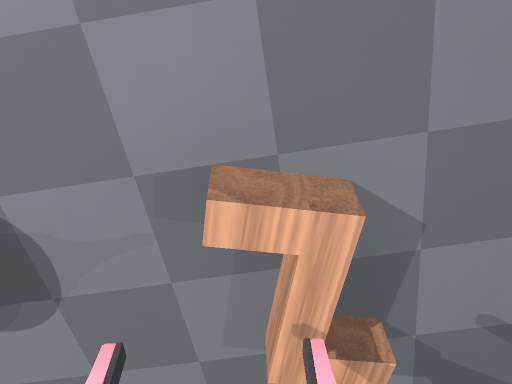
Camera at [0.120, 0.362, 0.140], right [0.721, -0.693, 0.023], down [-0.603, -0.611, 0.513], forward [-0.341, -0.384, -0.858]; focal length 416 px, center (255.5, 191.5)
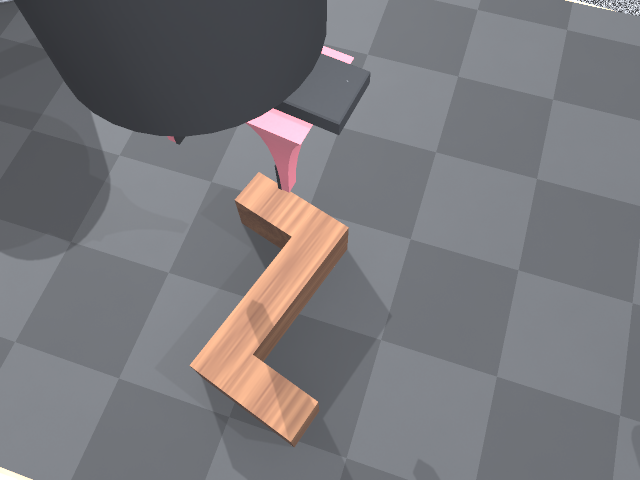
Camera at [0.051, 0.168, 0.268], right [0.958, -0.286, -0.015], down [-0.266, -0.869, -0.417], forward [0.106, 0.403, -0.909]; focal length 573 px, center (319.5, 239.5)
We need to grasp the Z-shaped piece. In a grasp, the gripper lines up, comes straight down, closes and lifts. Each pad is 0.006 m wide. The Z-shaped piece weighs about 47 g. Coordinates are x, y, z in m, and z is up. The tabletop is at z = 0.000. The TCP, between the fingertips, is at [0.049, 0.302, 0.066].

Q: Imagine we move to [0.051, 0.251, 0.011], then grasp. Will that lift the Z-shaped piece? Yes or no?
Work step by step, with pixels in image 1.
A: Open fingertips: [258, 295] and [369, 292]
Their height above the table: 0.011 m
Way in: clear.
The fingers overlap it by 0.014 m from their tips.
Width at the pads: 0.019 m
Once gripped, the pads press on it about 5° from head-on.
Weight: about 47 g
Center of mass: [305, 288], 0.005 m horizontally from the middle of where it's gripped
The pads can hold that.
Answer: Yes

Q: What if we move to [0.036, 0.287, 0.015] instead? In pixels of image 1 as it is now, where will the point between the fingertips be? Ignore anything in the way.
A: [226, 274]

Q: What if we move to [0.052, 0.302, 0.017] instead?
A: [228, 231]
